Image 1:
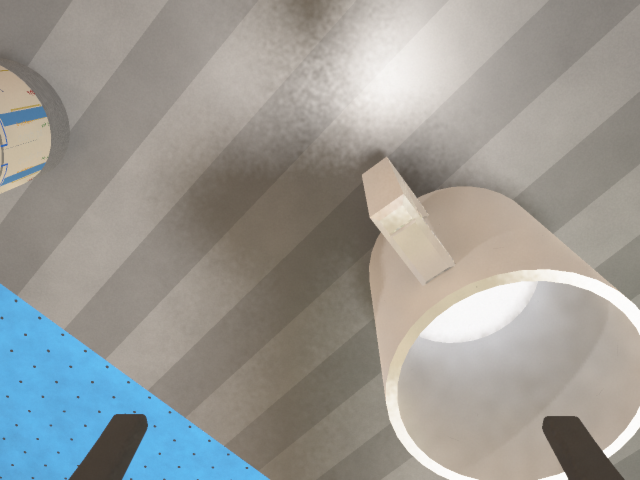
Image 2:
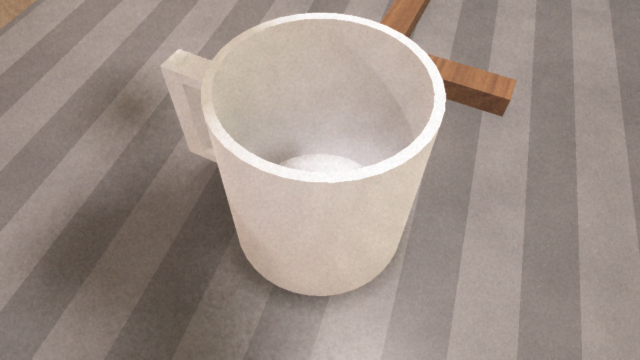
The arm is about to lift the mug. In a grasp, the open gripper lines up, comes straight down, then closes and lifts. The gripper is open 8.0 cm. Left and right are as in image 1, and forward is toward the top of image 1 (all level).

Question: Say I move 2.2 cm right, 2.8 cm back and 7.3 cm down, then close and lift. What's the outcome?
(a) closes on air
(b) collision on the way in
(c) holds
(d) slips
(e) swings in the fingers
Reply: c

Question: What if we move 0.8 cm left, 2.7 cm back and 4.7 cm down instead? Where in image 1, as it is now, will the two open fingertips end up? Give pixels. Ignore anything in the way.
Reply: (186, 382) and (442, 383)
